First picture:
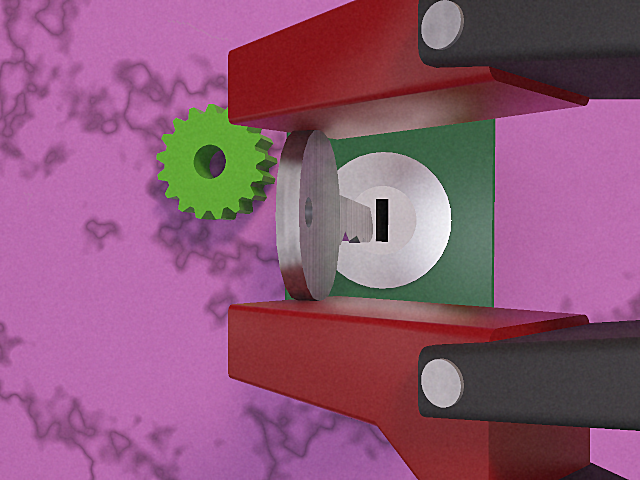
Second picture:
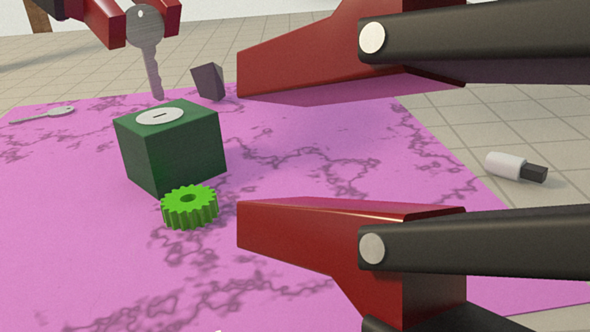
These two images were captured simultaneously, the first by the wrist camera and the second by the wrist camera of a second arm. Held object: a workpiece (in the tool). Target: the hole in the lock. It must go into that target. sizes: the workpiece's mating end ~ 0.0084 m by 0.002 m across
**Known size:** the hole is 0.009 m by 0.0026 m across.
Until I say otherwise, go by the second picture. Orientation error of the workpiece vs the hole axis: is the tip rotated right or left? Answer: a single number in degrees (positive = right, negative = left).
1
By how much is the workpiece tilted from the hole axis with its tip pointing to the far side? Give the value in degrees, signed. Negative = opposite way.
2
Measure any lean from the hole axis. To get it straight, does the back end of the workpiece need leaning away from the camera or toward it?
Away from the camera
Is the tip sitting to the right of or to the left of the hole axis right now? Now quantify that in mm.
3 mm right
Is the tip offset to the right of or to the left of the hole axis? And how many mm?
3 mm right
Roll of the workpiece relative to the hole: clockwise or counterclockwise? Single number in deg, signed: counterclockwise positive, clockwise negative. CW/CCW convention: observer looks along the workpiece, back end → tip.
1
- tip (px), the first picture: (367, 230)
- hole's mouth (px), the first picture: (382, 220)
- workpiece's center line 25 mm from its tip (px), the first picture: (340, 223)
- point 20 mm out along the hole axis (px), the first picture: (366, 217)
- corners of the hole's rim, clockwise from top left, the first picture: (376, 198), (388, 198), (388, 241), (375, 241)
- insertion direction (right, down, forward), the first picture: [0.23, 0.00, 0.97]
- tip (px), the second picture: (161, 100)
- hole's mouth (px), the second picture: (159, 115)
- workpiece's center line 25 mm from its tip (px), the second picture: (151, 60)
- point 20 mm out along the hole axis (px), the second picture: (152, 83)
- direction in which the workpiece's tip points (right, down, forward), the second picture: [0.09, 0.87, 0.48]
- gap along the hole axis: 9 mm
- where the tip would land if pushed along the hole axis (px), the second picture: (164, 114)
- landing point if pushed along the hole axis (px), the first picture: (374, 230)
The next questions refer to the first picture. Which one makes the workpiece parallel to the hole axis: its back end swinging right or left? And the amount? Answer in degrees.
1° right
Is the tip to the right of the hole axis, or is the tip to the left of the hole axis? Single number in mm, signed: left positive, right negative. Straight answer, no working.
2
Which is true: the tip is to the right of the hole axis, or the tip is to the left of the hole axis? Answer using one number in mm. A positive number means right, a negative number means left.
-2
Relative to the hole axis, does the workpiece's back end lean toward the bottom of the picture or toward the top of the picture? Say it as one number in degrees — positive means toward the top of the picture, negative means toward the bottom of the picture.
2
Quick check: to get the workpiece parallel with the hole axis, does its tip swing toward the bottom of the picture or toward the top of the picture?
up
